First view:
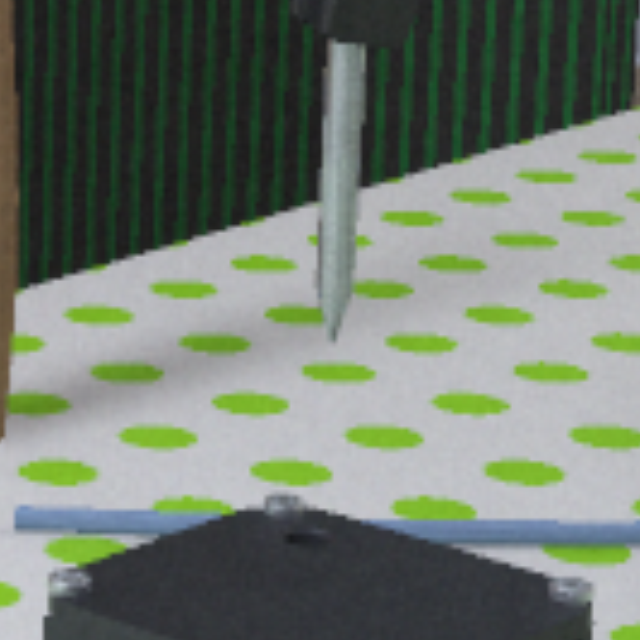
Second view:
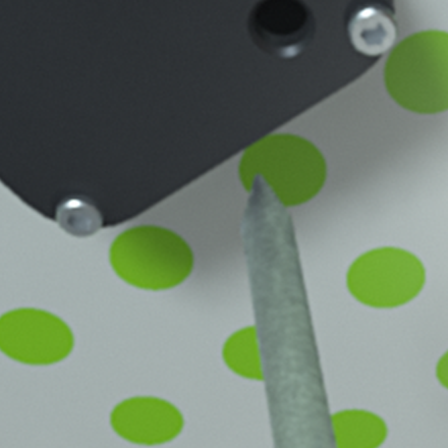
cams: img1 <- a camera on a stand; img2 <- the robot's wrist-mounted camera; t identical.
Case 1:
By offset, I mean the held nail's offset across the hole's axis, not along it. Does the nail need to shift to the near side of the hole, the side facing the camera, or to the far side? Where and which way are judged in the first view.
far
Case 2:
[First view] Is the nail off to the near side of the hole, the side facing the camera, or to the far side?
near
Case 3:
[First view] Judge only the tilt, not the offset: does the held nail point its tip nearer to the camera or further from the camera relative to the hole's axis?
nearer
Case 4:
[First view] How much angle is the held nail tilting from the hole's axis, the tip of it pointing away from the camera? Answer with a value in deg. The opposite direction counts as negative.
-6
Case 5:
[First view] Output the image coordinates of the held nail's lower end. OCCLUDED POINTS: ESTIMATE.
(332, 342)
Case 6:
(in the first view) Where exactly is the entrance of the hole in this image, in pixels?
(307, 536)
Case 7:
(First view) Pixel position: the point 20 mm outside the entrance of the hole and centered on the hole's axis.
(313, 417)
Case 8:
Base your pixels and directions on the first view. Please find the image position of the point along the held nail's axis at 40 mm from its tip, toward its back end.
(344, 91)
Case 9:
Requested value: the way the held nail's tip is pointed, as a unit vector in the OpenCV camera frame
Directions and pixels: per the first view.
[-0.02, 0.99, 0.12]
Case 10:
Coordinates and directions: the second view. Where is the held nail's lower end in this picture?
(258, 177)
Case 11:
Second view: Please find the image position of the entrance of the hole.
(281, 25)
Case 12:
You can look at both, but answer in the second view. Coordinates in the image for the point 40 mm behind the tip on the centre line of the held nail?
(302, 429)
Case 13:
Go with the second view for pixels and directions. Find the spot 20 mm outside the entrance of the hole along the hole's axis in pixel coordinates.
(284, 105)
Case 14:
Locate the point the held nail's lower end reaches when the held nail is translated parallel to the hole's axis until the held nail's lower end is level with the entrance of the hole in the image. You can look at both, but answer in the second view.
(258, 35)
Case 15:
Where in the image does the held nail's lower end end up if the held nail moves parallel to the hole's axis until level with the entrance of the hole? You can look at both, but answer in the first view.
(323, 542)
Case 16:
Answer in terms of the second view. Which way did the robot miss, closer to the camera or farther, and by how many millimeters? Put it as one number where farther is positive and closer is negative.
+1.5 mm
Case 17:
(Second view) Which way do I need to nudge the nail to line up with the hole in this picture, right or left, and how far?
Right, 3.3 mm
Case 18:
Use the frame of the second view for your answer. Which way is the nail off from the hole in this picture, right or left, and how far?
Left, 3.3 mm
